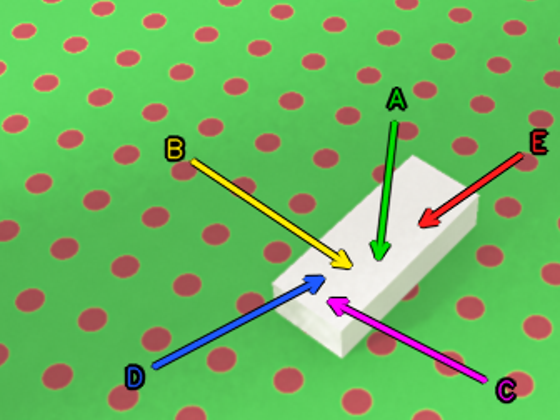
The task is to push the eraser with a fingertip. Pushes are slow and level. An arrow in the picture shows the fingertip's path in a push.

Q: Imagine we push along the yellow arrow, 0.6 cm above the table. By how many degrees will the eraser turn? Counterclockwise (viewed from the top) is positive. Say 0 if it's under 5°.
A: 35
